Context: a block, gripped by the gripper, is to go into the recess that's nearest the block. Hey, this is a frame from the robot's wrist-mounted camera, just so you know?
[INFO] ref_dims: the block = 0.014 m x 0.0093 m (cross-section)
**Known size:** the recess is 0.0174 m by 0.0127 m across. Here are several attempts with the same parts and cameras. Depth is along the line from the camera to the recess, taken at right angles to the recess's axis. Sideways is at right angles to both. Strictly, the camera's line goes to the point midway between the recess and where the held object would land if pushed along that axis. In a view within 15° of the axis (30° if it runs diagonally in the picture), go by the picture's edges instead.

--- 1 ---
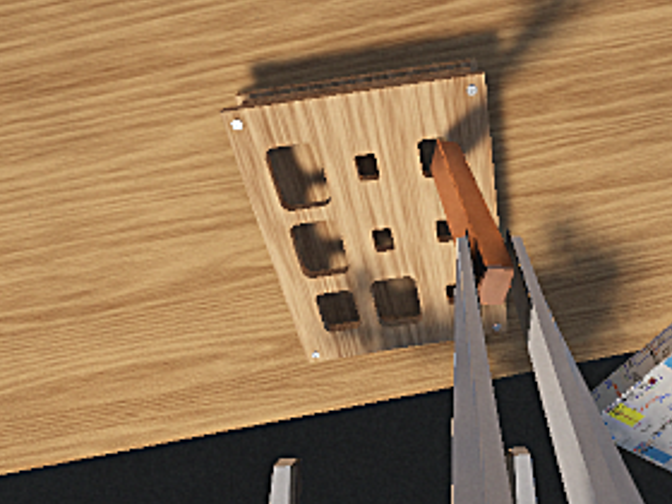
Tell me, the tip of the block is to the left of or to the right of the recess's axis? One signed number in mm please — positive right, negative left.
3.8
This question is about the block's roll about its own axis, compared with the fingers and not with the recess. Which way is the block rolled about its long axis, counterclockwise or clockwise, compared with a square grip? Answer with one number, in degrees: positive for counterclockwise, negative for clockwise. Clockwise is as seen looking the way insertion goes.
-12
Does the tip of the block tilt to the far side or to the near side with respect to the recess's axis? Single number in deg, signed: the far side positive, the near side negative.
-4
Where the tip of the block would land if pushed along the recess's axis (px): (444, 155)
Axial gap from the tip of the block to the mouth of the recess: 0.8 mm

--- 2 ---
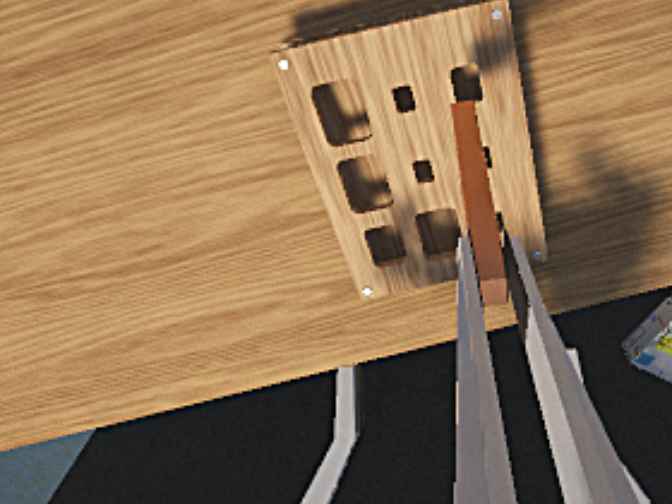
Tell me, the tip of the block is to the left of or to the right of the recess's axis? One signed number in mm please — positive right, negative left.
-4.7
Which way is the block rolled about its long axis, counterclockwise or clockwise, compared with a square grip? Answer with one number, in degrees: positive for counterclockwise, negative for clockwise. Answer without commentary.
8
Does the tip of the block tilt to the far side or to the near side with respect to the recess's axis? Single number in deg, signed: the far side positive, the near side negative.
-20
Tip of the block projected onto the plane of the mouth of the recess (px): (458, 93)
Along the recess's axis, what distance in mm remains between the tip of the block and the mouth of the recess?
Can't tell exactly at this size: roughly 16 to 39 mm. A closer look would settle it.

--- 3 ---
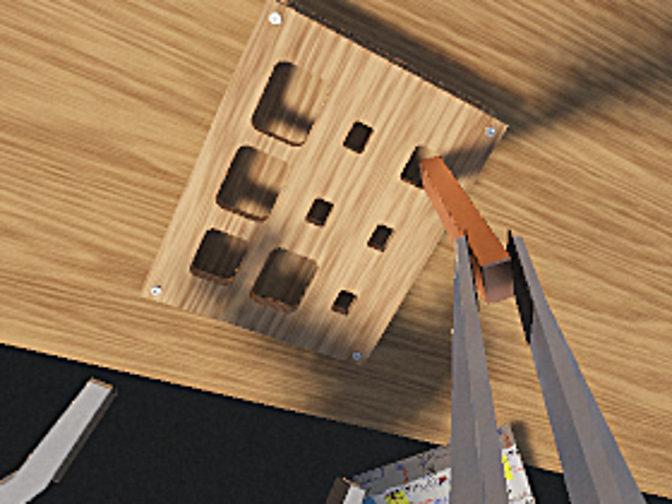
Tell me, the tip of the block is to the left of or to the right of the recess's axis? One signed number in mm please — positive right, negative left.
3.4
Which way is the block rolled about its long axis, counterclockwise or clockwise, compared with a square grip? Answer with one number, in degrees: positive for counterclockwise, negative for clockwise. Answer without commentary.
10
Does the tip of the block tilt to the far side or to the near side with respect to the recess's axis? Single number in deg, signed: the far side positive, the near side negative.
-4
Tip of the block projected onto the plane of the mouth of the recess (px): (431, 171)
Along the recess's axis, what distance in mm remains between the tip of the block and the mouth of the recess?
Can't tell exactly at this size: roughly 0 to 11 mm. A closer look would settle it.

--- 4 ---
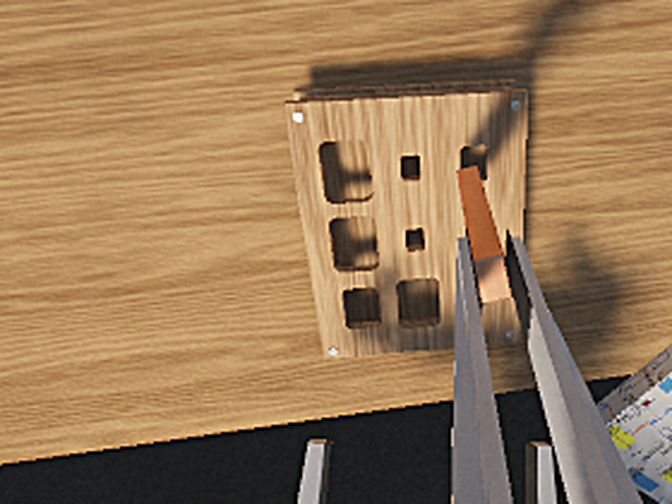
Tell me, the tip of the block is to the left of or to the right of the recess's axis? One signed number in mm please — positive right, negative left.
-4.5
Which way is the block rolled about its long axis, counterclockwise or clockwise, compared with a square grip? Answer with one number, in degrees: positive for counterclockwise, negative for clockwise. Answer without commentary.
13
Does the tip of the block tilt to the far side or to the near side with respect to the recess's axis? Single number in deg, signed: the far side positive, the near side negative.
5
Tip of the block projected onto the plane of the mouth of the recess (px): (465, 169)
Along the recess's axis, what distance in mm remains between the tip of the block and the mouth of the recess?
Can't tell exactly at this size: roughly 2 to 25 mm. A closer look would settle it.

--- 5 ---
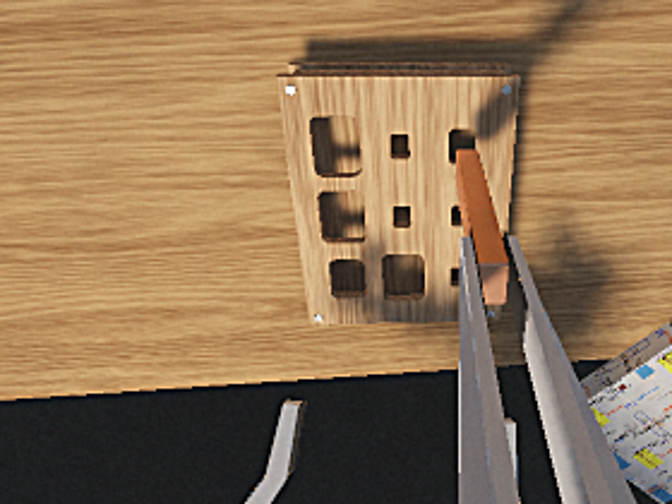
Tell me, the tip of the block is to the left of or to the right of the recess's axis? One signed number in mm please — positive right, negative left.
0.0
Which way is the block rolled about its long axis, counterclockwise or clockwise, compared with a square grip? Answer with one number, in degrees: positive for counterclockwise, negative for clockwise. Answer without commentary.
0
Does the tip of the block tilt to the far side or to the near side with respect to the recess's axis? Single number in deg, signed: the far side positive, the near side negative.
0
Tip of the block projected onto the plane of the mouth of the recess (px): (462, 146)
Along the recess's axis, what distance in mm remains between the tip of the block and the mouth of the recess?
Can't tell exactly at this size: roughly 7 to 31 mm. A closer look would settle it.

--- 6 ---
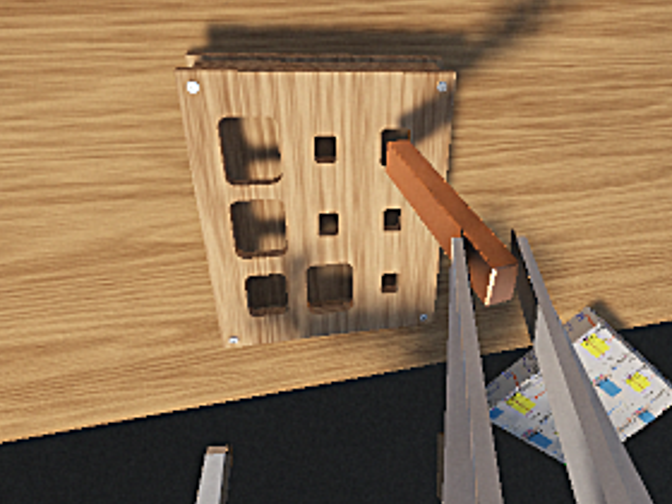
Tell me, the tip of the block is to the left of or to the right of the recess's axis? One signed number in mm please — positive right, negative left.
-0.6
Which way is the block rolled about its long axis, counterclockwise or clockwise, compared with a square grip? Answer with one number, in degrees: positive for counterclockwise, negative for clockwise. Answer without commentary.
-6
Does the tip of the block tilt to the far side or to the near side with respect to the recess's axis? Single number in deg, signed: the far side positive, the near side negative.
-7
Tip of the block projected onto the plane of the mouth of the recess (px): (392, 144)
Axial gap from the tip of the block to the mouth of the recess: 11.0 mm

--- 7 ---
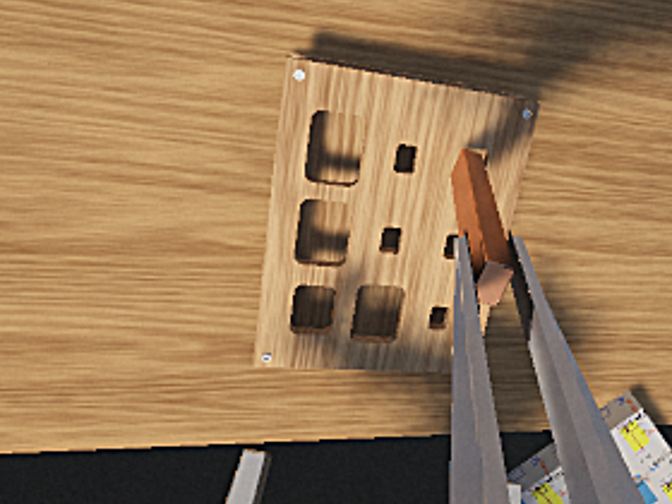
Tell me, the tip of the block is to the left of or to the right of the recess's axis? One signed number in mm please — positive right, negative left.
-2.9
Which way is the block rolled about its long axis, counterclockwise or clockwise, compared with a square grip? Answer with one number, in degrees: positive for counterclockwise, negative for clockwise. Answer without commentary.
-20
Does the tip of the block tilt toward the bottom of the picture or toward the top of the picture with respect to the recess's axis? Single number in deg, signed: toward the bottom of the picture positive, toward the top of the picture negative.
-8
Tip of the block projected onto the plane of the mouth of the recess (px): (465, 163)
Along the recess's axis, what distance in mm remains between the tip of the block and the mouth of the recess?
Can't tell exactly at this size: roughly 0 to 12 mm. A closer look would settle it.

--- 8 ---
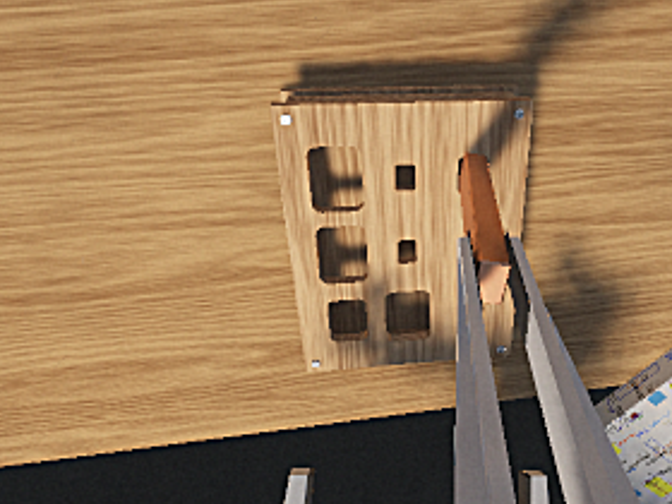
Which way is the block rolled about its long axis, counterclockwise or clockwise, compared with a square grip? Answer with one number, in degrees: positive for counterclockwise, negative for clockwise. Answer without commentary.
-9
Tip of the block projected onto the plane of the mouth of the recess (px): (472, 167)
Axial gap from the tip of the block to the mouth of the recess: 0.7 mm
